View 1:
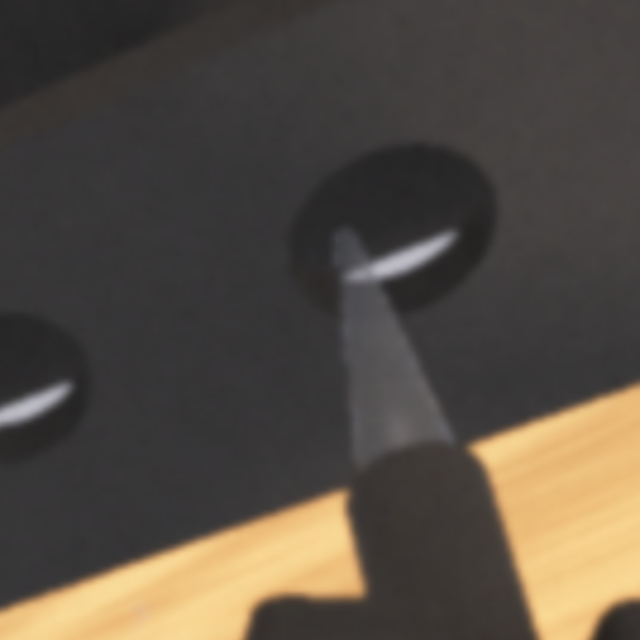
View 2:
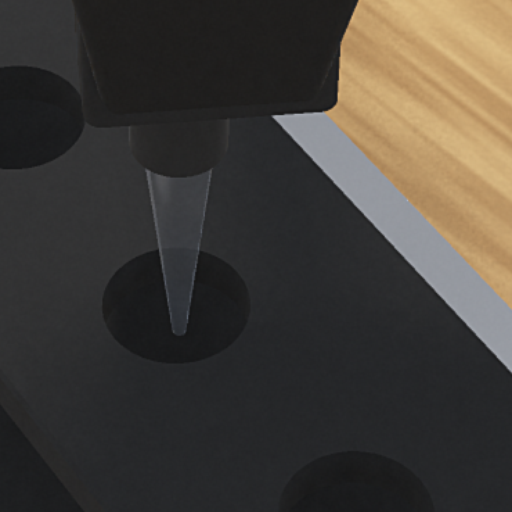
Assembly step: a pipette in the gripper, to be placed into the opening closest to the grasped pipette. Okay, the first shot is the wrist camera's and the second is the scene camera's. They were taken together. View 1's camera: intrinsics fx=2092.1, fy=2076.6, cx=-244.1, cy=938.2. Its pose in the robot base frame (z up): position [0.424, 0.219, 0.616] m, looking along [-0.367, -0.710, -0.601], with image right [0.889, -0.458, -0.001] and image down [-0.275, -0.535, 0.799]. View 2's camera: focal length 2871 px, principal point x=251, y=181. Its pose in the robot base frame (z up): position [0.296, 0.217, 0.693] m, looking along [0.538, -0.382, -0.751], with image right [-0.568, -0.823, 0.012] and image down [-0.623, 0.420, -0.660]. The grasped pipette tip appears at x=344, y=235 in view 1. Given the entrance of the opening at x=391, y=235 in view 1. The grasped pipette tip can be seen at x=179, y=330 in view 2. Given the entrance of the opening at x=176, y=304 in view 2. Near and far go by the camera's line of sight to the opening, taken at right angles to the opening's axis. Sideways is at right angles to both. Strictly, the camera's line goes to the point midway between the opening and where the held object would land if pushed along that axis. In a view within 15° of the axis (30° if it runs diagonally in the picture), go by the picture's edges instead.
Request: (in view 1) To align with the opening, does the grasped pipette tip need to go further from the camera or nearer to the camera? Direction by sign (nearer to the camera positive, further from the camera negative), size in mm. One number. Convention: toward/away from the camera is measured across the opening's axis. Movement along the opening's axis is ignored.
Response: -1.3

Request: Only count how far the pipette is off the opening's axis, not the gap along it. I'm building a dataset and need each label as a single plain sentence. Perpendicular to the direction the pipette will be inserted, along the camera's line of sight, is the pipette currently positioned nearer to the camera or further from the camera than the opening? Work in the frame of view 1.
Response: It is positioned nearer to the camera.

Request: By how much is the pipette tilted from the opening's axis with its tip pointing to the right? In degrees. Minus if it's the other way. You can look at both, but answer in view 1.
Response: 0

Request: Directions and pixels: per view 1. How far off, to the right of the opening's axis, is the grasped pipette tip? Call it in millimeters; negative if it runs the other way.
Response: -2.6

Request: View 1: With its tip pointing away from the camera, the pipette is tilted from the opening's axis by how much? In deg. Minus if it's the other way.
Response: 0
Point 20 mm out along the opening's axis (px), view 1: x=457, y=448
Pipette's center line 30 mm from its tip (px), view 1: x=438, y=576
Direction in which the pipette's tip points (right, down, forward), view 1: [0.00, -0.80, 0.60]
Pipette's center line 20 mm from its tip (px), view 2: x=178, y=172
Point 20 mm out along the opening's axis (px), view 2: x=174, y=145
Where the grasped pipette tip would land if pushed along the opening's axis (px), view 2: x=179, y=331
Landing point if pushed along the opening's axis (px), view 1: x=344, y=234
